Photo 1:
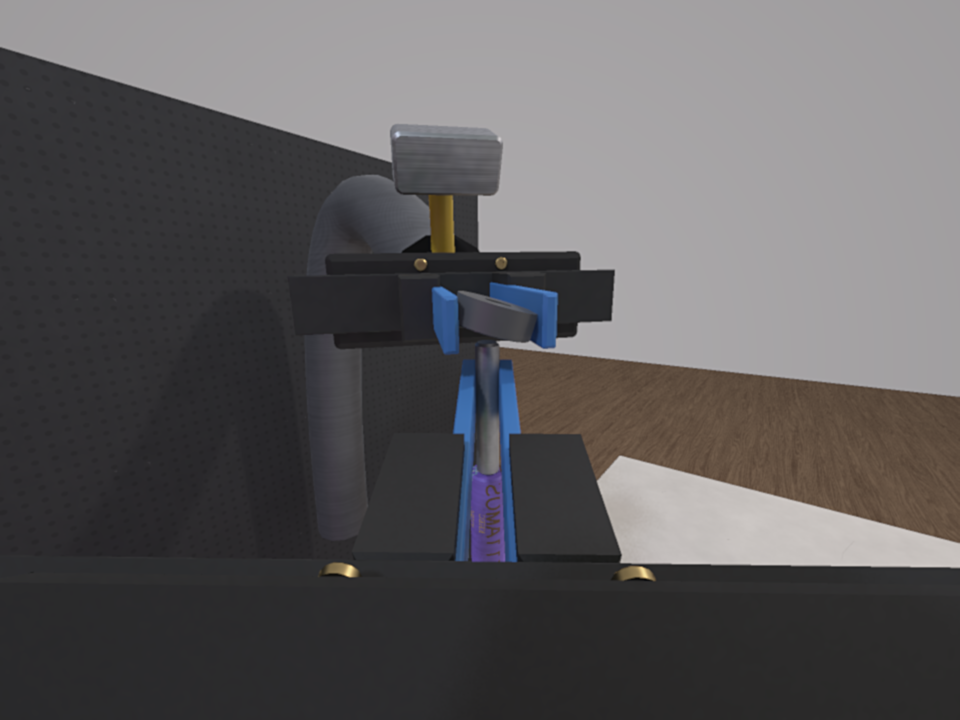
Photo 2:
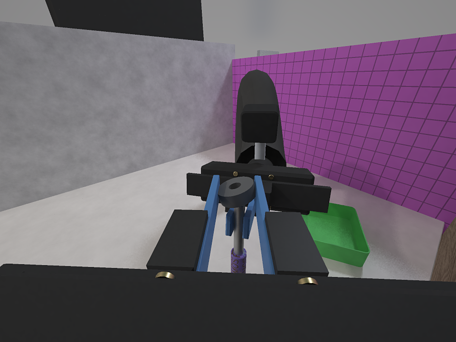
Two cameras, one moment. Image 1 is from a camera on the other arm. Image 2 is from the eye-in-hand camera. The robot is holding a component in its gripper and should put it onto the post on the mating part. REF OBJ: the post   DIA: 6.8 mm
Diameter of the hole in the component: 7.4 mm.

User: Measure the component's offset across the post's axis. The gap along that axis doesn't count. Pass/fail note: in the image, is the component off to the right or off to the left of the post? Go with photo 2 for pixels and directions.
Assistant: Off to the left
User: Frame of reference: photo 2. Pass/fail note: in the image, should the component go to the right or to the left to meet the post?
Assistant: To the right
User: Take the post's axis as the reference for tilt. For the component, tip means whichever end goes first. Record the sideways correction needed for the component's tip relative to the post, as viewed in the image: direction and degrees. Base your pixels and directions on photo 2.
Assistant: Left, 16°
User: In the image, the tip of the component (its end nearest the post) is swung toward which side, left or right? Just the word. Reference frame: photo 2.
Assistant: right
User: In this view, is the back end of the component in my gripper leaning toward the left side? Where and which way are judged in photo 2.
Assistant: Yes
